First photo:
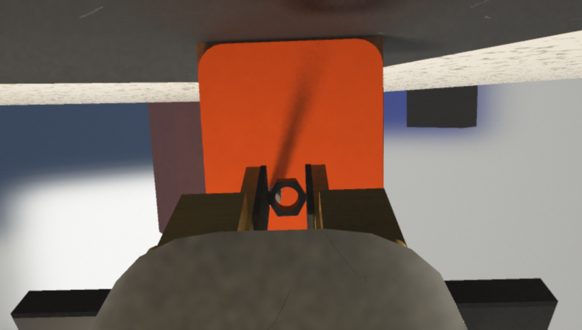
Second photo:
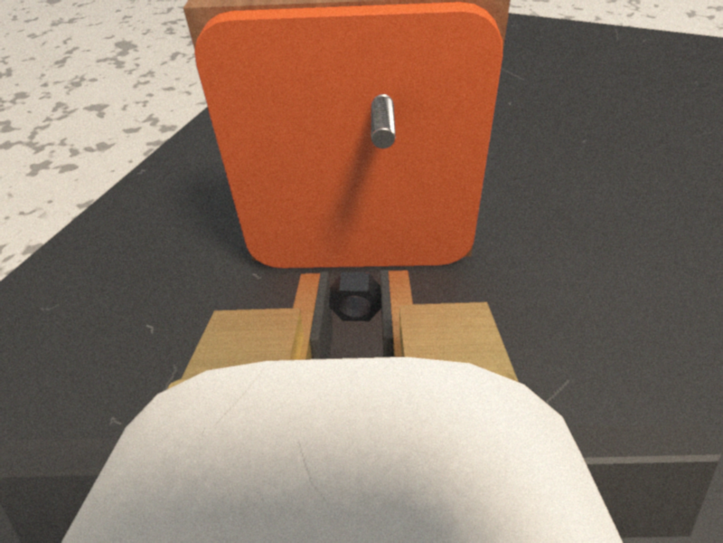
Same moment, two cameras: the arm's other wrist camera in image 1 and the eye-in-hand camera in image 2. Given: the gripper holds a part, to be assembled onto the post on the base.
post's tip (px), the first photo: (273, 199)
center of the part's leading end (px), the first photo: (286, 194)
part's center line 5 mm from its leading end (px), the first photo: (287, 198)
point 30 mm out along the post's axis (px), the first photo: (268, 221)
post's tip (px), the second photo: (383, 139)
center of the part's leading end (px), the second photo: (356, 287)
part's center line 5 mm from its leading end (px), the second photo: (354, 306)
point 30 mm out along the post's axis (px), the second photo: (385, 221)
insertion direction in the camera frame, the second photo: [0.02, -0.73, 0.68]
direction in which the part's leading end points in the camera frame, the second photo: [0.05, -0.73, 0.68]
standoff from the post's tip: 38.6 mm
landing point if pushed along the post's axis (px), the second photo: (359, 174)
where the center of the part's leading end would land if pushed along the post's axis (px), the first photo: (287, 172)
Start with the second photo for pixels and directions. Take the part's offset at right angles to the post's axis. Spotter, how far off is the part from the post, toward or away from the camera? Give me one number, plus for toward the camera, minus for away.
-10.4 mm
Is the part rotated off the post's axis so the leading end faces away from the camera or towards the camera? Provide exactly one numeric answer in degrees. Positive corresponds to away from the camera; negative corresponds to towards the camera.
0
